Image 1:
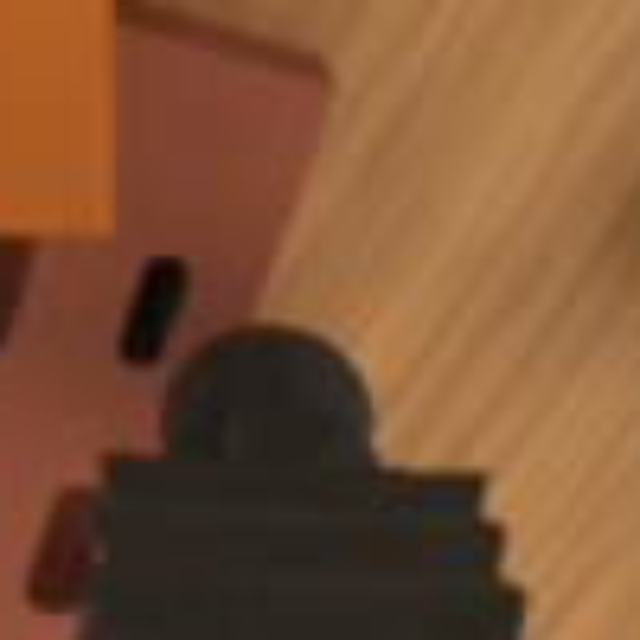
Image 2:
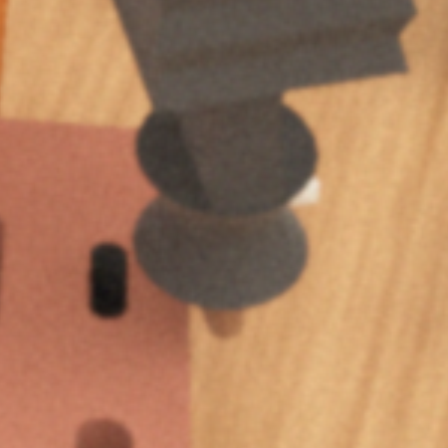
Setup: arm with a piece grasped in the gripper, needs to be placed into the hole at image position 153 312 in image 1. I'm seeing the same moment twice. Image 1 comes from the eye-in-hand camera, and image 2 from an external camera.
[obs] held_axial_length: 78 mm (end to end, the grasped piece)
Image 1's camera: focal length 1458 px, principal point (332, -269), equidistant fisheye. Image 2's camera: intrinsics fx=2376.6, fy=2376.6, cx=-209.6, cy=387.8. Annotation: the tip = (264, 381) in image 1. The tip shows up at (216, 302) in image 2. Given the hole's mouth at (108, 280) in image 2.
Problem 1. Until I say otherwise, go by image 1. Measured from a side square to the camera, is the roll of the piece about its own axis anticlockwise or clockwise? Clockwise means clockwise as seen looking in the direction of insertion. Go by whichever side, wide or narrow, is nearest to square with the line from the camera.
clockwise

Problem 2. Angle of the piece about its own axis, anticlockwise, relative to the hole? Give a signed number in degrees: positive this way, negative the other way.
14

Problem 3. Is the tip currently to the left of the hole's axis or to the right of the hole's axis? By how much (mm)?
9.7 mm right

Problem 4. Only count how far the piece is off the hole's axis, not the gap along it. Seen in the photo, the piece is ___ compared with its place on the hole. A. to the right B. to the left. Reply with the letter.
A

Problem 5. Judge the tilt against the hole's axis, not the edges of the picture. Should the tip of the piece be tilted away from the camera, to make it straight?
No

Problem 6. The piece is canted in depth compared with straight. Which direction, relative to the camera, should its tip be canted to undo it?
Toward the camera

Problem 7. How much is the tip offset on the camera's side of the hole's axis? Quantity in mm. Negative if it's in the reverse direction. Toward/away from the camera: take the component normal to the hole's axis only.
-8.5

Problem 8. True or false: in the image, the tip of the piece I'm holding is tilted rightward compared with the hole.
True

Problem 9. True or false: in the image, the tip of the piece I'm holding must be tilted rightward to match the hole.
False
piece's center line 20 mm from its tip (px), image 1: (268, 483)
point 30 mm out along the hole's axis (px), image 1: (165, 479)
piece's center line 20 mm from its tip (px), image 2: (224, 174)
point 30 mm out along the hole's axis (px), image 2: (137, 87)
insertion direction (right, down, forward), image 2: [0.00, 0.66, 0.75]
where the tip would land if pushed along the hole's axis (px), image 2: (214, 311)
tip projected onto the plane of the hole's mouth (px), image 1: (263, 374)
